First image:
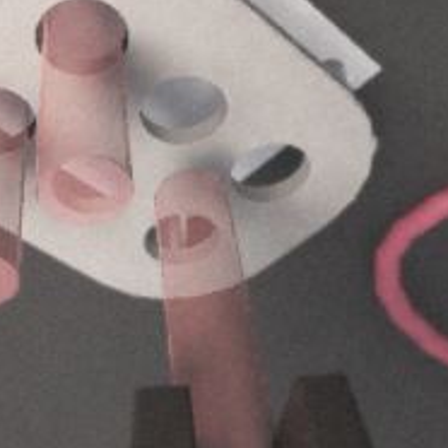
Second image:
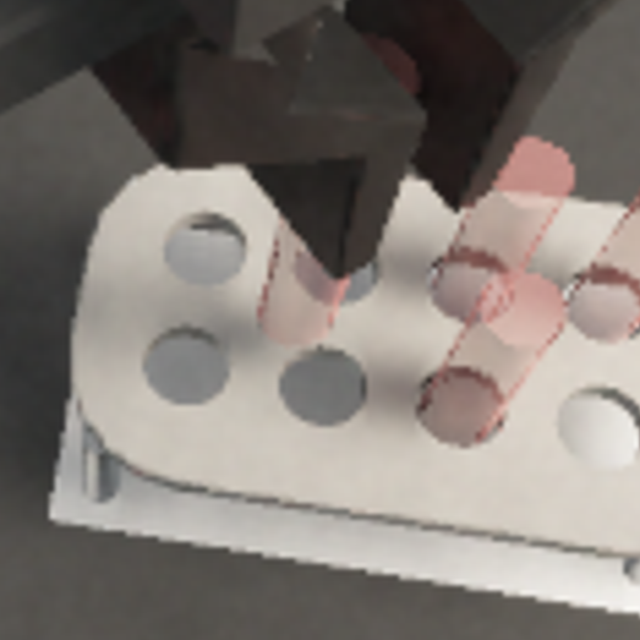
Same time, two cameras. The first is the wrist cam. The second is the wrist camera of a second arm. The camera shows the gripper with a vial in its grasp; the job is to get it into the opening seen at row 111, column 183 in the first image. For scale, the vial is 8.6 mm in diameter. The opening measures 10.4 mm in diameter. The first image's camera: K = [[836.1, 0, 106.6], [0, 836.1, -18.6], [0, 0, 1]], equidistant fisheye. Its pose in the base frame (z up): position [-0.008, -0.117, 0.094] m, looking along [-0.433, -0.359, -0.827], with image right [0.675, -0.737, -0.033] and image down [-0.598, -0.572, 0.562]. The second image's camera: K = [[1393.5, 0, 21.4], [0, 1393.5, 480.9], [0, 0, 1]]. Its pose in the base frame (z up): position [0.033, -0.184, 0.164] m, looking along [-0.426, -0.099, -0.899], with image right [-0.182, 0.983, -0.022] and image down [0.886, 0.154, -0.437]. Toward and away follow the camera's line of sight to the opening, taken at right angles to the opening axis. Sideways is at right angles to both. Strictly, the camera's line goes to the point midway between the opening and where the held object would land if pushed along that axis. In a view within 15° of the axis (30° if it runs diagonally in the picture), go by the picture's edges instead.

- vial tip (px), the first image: x=189, y=192
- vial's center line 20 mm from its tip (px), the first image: x=211, y=330
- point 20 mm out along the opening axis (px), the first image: x=204, y=236
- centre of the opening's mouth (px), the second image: x=322, y=385
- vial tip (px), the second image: x=294, y=317
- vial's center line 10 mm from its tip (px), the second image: x=307, y=274
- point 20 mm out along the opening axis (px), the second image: x=354, y=306
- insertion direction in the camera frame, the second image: [0.04, 0.35, 0.94]
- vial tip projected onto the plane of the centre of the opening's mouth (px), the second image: x=286, y=343
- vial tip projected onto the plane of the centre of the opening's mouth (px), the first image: x=183, y=153

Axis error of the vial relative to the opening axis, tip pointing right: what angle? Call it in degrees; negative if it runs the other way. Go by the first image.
0

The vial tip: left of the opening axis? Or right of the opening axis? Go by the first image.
left

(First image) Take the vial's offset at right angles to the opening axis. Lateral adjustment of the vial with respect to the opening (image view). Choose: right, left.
Right

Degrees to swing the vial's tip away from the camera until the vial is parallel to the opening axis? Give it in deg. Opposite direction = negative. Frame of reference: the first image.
0

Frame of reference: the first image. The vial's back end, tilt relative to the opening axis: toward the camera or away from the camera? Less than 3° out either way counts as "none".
none

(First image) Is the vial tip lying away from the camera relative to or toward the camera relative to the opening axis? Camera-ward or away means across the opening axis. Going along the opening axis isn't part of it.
away

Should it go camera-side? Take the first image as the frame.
Yes.
